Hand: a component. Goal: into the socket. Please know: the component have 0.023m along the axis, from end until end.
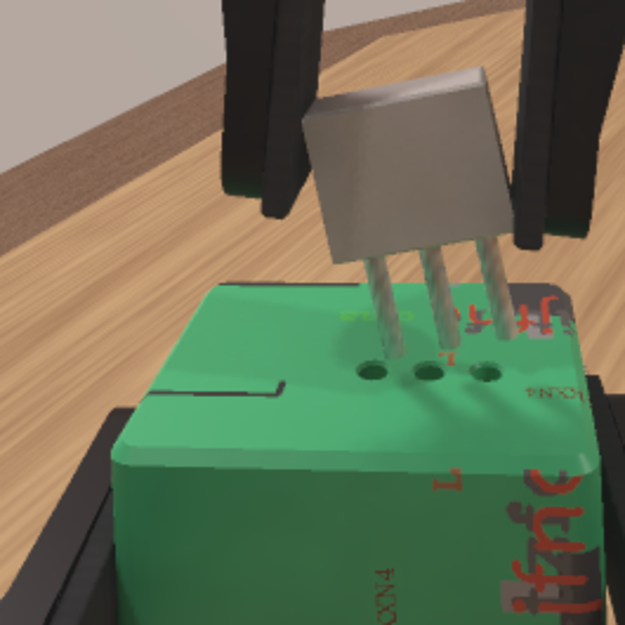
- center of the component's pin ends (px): [450, 344]
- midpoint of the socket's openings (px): [429, 370]
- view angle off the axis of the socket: 61.0°
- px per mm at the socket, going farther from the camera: 6.2
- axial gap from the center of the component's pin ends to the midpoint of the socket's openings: 2.6 mm
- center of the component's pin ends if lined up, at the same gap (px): [428, 341]
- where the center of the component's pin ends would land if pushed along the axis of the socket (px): [452, 374]
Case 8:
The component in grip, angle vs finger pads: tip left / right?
right
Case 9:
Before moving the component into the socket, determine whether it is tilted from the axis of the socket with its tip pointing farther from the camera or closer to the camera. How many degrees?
0.8° closer
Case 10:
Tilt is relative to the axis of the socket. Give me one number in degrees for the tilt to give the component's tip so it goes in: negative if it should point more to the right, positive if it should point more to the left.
+10.1°
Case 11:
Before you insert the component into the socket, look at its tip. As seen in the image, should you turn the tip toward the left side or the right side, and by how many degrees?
The left side, 10.1 degrees
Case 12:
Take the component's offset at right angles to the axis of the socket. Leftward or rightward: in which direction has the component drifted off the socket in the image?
Rightward
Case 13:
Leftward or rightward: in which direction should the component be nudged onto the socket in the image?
Leftward
